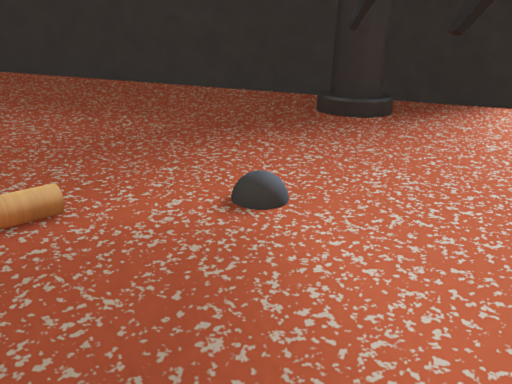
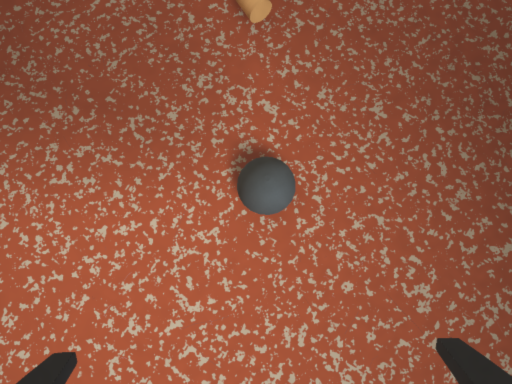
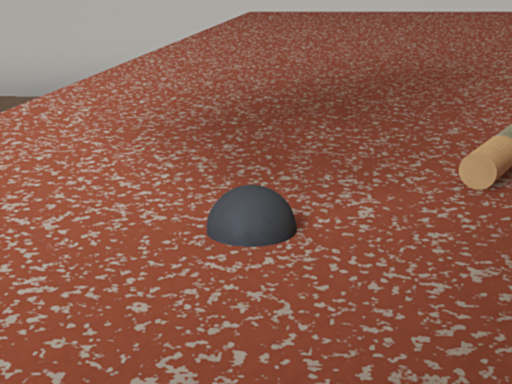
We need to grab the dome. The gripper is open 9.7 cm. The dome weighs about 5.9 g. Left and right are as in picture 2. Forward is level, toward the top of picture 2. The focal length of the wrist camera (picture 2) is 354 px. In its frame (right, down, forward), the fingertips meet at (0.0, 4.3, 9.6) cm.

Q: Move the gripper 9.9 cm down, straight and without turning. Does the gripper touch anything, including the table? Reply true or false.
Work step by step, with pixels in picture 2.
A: Path of the gripper's tip: (257, 350) to (256, 312)
Height above the table: 9.4 cm to -0.5 cm
After 9.4 cm, a finger hits the table at (163, 319).
Answer: true

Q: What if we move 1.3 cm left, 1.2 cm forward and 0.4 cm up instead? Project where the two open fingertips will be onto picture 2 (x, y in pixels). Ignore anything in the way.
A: (26, 310) and (390, 297)

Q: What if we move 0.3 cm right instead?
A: (85, 356) and (445, 343)
